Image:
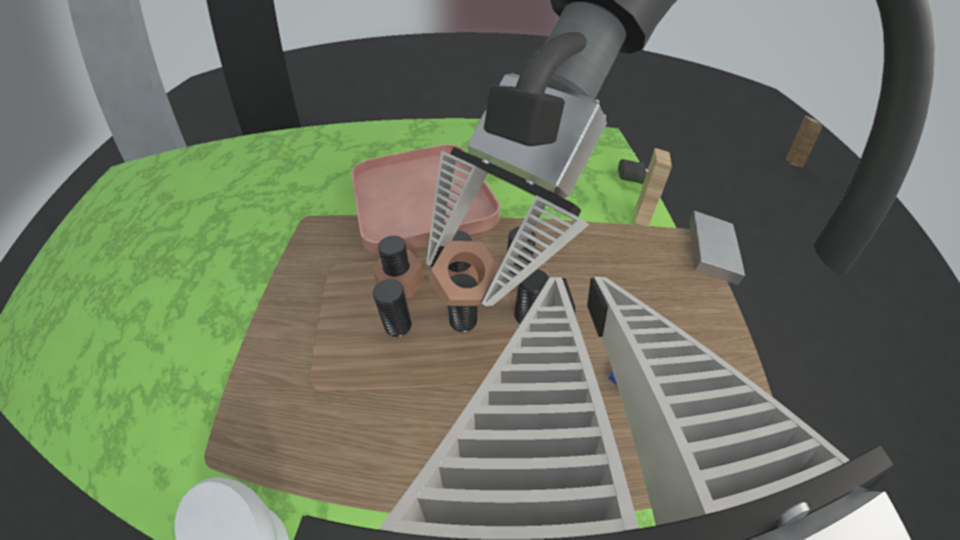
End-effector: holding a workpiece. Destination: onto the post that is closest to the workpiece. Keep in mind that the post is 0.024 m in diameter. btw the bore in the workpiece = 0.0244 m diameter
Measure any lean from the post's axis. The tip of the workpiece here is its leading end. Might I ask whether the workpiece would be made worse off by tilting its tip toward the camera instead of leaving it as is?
No

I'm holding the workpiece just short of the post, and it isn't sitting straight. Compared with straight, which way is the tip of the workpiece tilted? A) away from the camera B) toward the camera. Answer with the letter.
A

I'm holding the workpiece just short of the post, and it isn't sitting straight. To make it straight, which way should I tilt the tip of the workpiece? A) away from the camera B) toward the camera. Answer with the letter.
B

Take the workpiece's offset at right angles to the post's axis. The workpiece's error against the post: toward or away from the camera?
Toward

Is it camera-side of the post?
Yes.

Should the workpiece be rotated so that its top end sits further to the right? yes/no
no
